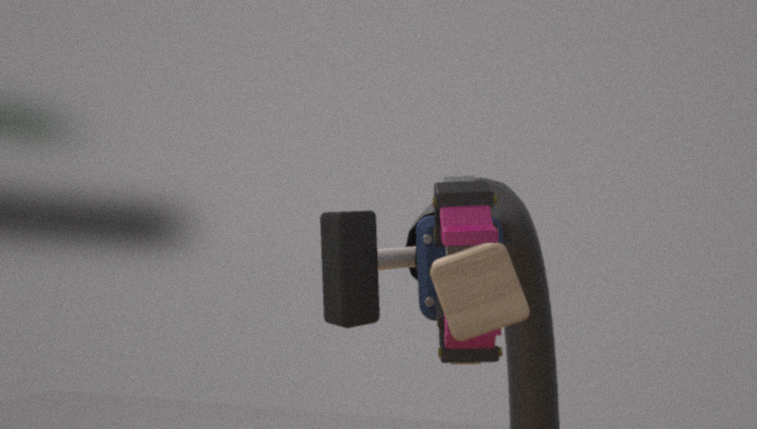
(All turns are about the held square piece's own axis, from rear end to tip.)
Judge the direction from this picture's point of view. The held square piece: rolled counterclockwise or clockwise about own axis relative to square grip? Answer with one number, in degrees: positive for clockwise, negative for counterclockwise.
-18
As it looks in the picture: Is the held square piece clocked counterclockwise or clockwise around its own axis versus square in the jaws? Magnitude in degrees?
18° counterclockwise
